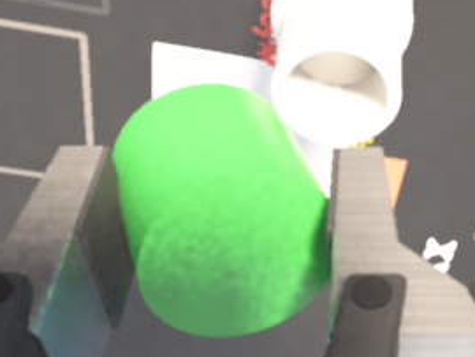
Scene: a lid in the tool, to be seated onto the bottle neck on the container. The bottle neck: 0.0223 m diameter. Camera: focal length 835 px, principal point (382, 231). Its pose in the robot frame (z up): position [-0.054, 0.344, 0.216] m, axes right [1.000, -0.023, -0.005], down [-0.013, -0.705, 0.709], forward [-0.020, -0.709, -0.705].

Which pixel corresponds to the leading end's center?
(204, 162)
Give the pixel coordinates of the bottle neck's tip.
(336, 95)
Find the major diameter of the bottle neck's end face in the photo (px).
124 px
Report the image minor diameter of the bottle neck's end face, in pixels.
101 px
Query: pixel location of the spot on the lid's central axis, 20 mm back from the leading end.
(235, 238)
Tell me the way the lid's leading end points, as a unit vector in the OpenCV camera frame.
[-0.37, -0.59, 0.72]
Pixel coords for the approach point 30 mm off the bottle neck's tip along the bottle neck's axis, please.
(327, 217)
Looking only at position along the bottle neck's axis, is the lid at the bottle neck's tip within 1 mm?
no
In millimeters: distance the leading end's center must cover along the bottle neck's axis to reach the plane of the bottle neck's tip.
19 mm
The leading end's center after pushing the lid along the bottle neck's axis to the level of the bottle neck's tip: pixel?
(221, 91)
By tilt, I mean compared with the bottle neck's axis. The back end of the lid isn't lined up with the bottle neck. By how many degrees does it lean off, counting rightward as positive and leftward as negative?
+20°
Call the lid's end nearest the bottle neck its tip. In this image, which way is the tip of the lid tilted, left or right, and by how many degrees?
Left, 20 degrees
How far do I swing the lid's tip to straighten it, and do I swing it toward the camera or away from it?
11°, toward the camera
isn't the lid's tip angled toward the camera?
no
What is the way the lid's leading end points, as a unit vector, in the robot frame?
[-0.37, -0.09, -0.92]
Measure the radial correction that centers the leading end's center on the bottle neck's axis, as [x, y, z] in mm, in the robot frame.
[19.6, -1.2, 0.0]
